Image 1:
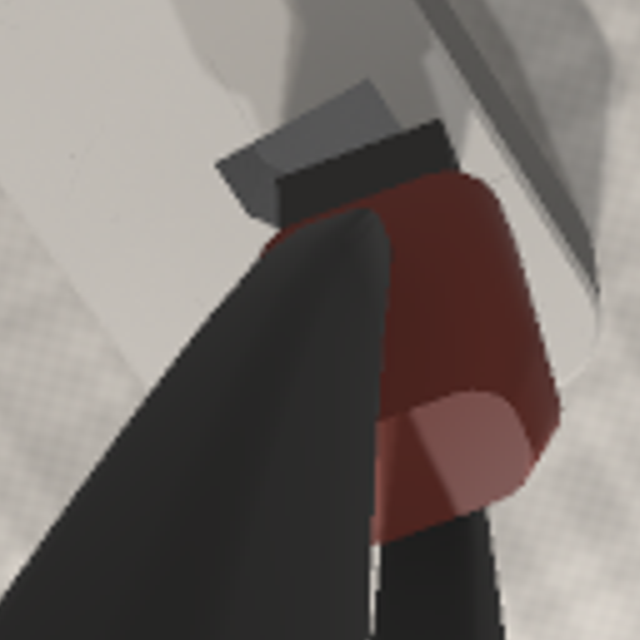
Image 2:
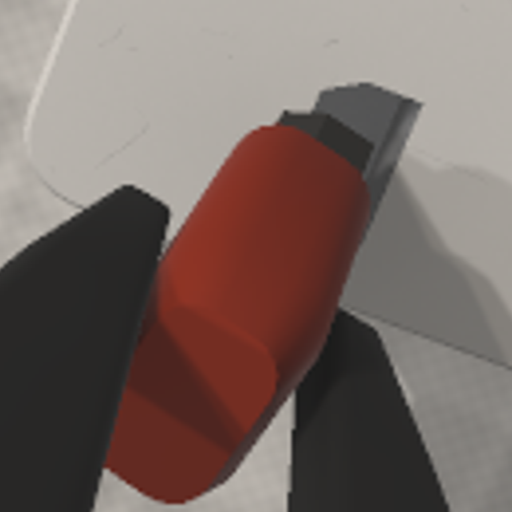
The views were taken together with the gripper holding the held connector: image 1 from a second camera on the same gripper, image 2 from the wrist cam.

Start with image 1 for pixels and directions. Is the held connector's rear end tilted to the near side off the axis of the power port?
no
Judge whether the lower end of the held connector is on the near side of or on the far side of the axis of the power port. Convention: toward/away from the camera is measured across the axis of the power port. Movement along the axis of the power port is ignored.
far side
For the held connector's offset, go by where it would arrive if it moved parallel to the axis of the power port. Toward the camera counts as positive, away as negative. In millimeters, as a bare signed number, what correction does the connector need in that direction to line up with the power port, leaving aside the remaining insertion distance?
1.0
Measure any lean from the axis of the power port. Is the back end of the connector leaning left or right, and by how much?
Right, 8°
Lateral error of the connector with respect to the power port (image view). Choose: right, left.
Right
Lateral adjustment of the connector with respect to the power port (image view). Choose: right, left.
Left
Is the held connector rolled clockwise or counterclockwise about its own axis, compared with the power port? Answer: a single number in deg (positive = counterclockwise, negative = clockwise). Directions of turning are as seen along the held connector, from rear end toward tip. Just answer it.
-11
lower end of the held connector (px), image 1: [376, 188]
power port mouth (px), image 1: [319, 165]
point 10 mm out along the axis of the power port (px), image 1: [311, 207]
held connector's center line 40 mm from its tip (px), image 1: [415, 442]
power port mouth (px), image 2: [345, 158]
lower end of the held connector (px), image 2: [293, 178]
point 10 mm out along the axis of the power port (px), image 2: [345, 199]
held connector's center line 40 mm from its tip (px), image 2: [192, 383]
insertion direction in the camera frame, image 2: [0.00, -0.19, 0.98]
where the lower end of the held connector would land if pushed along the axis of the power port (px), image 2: [294, 174]
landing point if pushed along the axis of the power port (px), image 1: [376, 183]
